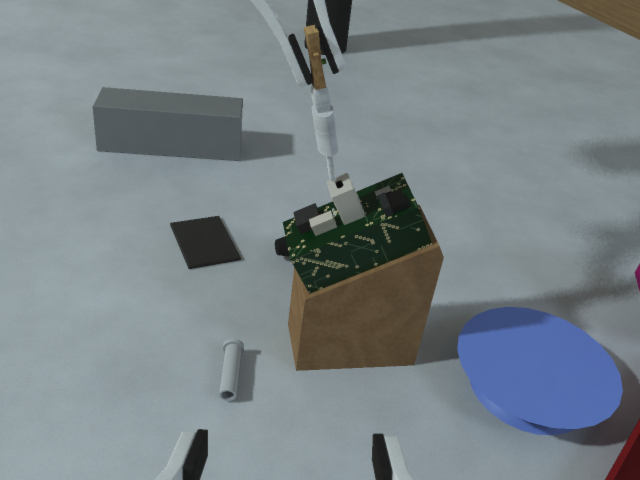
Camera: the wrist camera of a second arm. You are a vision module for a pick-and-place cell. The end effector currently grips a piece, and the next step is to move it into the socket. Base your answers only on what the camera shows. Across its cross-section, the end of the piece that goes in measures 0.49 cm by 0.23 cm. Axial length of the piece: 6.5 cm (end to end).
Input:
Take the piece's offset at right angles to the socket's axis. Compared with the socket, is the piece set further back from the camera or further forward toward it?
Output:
Further back
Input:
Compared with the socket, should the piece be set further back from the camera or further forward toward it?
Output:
Further forward
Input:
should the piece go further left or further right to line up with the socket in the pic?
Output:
further right
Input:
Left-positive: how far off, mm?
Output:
2 mm
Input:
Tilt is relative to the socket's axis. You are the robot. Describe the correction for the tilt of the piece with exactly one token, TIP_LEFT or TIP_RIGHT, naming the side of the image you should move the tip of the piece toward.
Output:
TIP_RIGHT
